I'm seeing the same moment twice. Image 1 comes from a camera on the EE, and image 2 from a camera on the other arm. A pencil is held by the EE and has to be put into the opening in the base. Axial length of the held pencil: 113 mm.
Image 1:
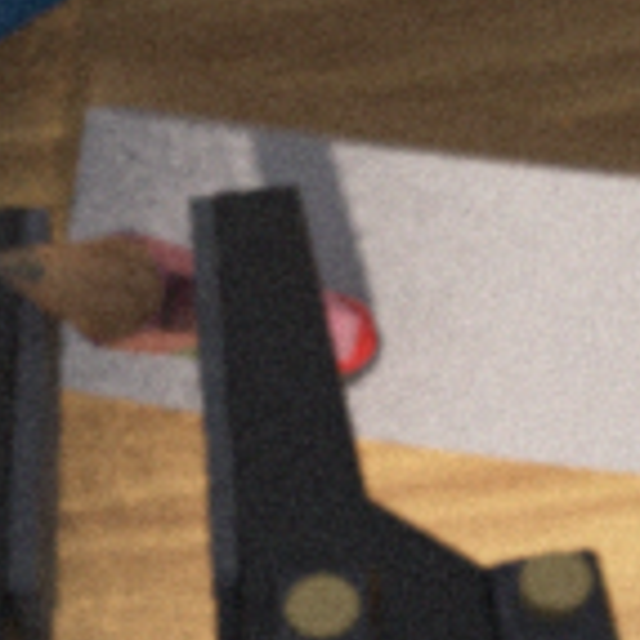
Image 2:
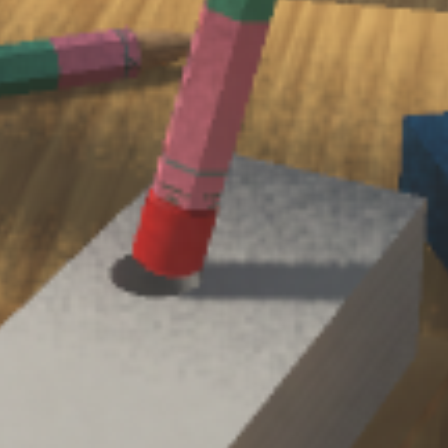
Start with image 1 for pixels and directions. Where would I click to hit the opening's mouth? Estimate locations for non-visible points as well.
(332, 343)
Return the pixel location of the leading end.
(340, 334)
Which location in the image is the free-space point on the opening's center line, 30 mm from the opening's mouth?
(317, 384)
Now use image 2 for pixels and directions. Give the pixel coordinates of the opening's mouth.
(156, 273)
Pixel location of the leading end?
(165, 264)
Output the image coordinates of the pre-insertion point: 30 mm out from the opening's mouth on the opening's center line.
(158, 89)
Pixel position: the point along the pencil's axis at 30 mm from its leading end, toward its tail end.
(218, 76)
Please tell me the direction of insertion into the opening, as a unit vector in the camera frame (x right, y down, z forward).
[-0.07, 0.90, 0.43]
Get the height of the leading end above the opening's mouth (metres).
0.002 m
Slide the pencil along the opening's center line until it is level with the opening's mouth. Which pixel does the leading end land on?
(165, 278)
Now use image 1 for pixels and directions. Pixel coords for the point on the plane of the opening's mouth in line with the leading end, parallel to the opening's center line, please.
(341, 331)
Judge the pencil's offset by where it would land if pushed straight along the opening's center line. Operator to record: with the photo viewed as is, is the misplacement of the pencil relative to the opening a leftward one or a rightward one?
Rightward
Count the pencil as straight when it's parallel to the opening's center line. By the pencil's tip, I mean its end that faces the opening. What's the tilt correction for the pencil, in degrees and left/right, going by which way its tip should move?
9.4° left
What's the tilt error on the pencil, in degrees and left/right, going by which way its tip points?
9.4° right
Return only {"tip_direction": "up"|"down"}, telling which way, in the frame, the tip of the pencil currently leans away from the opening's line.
{"tip_direction": "down"}
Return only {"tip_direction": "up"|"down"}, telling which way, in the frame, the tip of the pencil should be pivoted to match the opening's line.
{"tip_direction": "up"}
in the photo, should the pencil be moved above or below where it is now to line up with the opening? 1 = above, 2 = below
2
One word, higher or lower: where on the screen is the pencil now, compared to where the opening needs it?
higher
